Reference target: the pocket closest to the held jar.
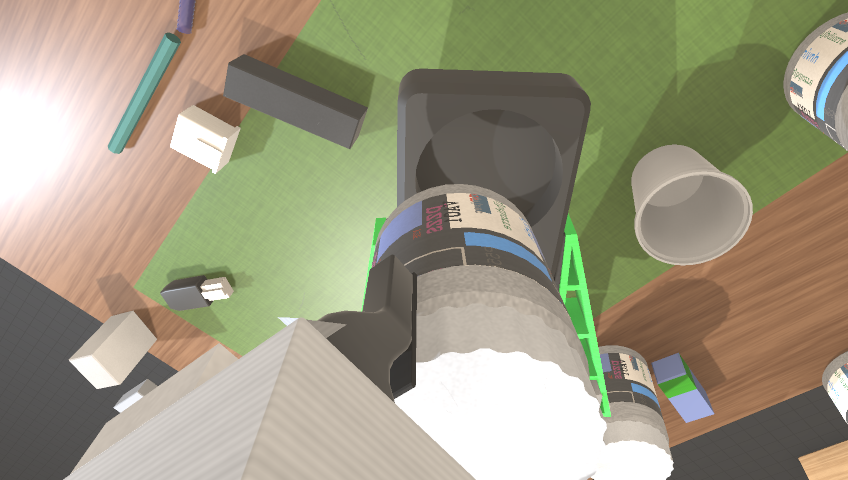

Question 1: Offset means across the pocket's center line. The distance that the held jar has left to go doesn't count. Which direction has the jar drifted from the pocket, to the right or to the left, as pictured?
It has drifted to the left.

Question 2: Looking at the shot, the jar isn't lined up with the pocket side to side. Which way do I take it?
Right

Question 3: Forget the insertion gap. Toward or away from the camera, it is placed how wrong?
Too far away from the camera

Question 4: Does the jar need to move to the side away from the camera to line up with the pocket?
No

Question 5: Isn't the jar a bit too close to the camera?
No

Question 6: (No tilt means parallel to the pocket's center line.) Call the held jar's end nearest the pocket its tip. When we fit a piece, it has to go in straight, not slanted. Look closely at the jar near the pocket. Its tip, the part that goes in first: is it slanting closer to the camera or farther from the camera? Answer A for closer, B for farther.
B
